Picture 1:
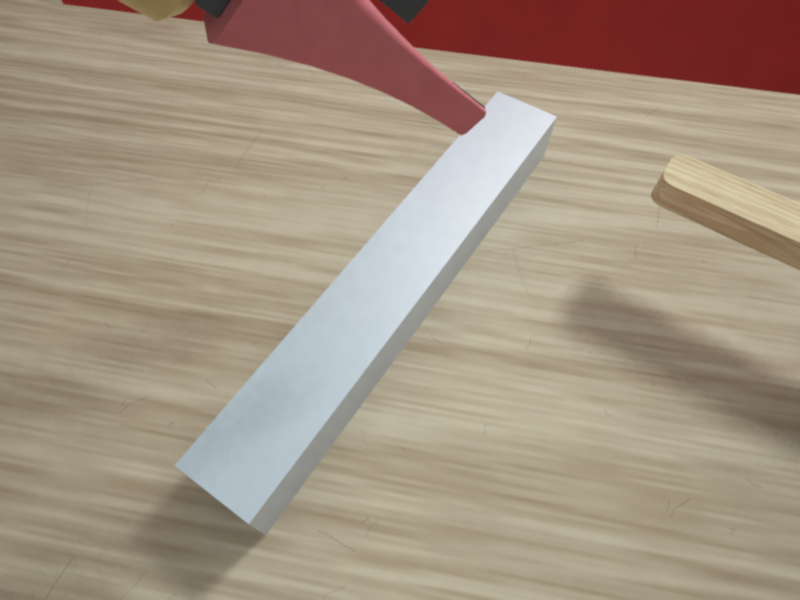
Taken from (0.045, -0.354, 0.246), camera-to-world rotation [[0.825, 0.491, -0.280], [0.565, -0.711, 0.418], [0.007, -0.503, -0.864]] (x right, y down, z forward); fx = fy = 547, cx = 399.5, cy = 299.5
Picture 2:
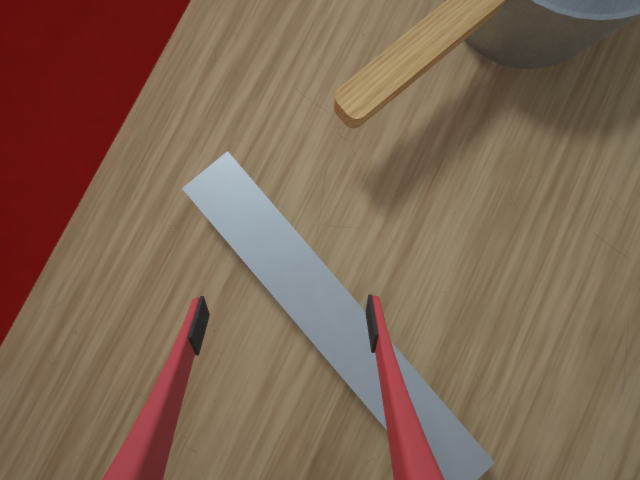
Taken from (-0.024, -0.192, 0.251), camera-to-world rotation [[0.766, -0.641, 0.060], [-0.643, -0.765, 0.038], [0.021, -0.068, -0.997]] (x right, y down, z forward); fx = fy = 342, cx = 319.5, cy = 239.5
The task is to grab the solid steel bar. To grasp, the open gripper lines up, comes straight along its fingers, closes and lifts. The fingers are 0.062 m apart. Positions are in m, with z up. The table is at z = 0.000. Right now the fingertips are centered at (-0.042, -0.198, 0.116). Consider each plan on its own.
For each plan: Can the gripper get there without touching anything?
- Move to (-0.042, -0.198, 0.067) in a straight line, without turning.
Yes.
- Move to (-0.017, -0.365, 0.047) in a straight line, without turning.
Yes.
